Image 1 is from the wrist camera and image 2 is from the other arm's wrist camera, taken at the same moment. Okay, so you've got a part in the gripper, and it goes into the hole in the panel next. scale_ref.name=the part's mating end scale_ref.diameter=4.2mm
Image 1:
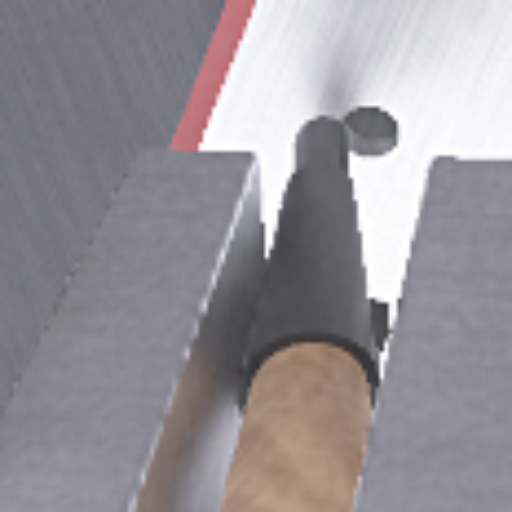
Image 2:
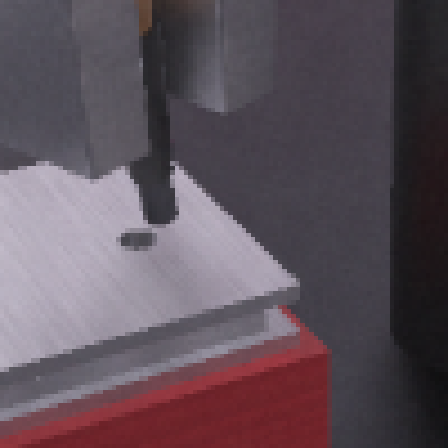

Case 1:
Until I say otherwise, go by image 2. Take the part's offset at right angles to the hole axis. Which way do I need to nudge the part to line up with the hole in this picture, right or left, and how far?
Left, 3.0 mm
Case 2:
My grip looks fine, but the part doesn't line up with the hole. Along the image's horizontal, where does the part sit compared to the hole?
To the right of it.
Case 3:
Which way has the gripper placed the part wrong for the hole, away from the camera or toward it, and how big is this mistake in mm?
Away from the camera, 1.6 mm.
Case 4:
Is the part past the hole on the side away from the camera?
Yes
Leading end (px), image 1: x=322, y=138
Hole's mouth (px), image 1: x=369, y=132
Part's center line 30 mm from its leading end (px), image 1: x=306, y=446
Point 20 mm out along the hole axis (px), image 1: x=317, y=321
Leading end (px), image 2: x=161, y=216
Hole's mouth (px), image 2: x=138, y=239
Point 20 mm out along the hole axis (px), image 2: x=123, y=83
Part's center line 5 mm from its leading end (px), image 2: x=153, y=181
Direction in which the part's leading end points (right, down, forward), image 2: [0.15, 0.72, 0.68]
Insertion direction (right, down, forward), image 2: [0.04, 0.81, 0.59]
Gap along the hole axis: 2.1 mm
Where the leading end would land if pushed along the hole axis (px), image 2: x=163, y=231
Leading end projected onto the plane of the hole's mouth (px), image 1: x=327, y=121
